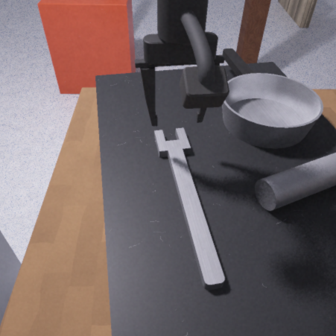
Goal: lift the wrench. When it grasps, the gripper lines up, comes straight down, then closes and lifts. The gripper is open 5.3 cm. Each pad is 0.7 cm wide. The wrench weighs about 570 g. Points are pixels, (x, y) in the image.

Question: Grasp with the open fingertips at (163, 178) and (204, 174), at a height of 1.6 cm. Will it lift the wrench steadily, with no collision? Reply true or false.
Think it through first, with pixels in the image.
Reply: Way in: clear.
Between the pads: nothing. They close 0.4 cm short of it.
Answer: false
